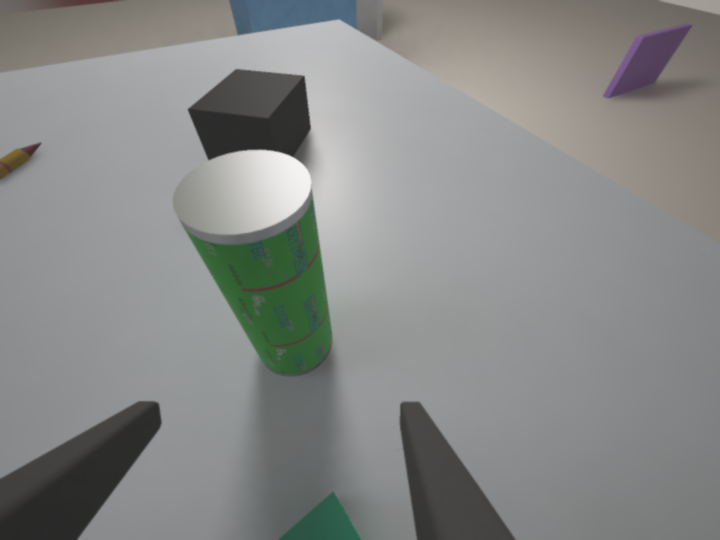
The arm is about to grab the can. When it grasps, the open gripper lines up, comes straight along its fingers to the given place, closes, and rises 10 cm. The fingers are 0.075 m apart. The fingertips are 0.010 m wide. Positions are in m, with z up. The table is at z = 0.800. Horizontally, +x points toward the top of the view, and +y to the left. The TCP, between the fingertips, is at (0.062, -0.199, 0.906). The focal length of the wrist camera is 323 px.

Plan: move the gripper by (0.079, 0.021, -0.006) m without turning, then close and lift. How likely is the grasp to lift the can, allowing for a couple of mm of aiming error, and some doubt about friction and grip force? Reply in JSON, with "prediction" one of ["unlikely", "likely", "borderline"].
{"prediction": "likely"}
